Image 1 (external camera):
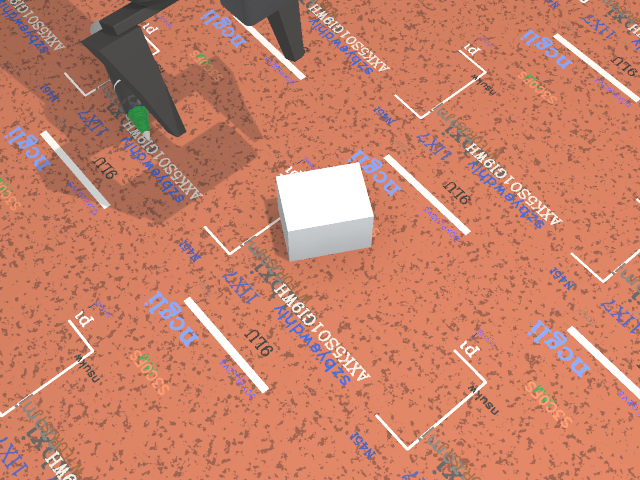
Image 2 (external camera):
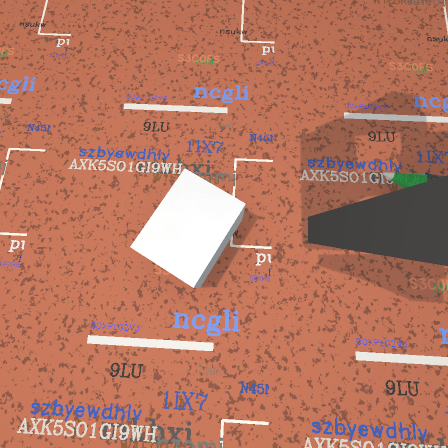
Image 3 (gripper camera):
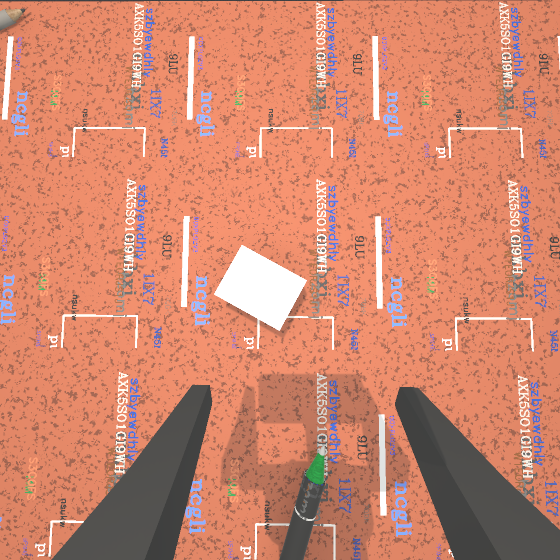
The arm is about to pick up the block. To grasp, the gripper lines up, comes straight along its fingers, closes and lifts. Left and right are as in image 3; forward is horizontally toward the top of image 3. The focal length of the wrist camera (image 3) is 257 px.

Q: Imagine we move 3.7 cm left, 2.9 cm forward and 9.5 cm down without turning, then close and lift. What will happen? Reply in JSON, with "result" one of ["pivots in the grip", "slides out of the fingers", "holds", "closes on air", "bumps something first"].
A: {"result": "slides out of the fingers"}

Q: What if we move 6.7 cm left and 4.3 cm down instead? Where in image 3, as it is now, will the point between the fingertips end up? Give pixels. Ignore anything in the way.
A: (187, 366)

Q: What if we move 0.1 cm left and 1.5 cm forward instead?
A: (300, 358)
